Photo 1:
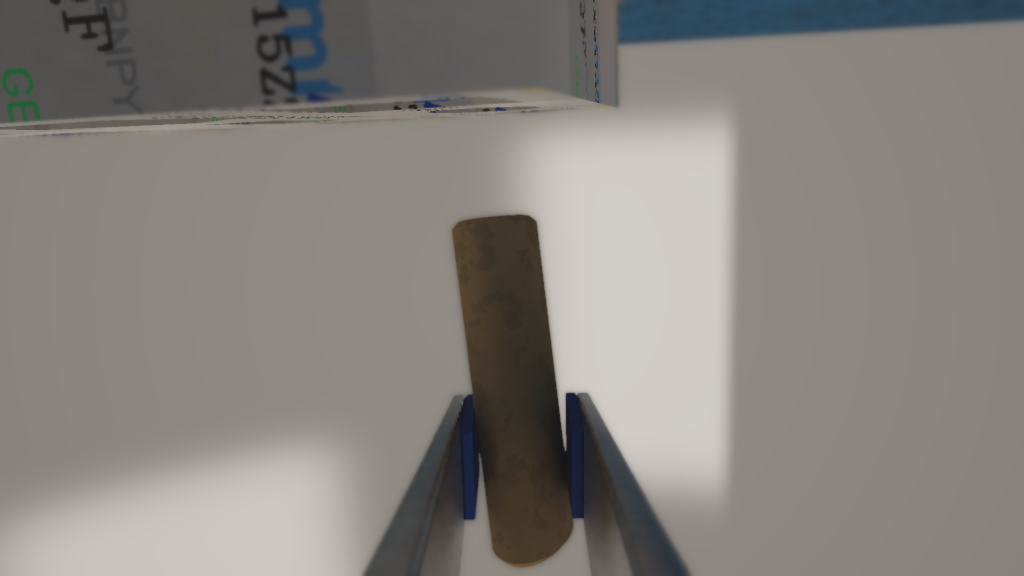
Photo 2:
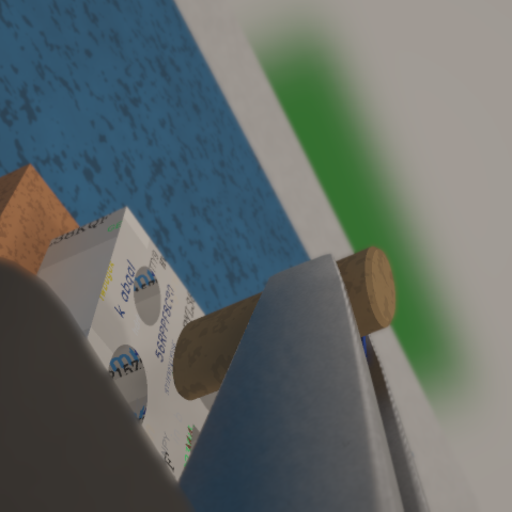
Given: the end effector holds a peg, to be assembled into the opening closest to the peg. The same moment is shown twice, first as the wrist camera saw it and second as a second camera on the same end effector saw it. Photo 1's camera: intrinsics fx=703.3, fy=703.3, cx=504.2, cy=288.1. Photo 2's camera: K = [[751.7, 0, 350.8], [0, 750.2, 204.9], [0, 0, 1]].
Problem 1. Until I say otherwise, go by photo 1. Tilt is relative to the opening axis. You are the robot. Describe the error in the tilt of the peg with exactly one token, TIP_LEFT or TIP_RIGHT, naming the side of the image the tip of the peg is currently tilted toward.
TIP_LEFT
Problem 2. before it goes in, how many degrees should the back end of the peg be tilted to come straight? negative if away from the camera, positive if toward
-10.3°
